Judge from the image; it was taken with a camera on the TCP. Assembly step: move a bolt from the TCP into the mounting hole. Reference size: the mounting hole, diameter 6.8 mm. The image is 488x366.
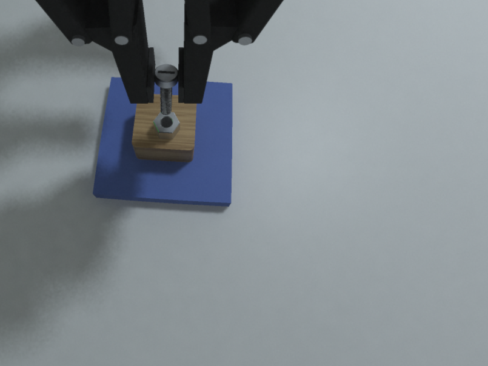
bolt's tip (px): (165, 110)
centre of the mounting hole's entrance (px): (166, 121)
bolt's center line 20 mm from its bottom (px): (166, 87)
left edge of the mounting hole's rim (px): (160, 122)
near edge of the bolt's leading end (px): (166, 115)
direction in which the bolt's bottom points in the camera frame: [-0.05, 0.48, 0.87]
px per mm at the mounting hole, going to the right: 1.8
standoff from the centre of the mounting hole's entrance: 14.0 mm
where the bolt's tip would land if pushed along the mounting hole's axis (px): (166, 122)
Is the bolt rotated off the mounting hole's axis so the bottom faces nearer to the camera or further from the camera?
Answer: nearer
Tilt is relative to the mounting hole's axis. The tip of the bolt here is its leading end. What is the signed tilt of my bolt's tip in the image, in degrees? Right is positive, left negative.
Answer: -2.7°
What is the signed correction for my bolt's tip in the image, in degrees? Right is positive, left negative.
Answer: 2.7°
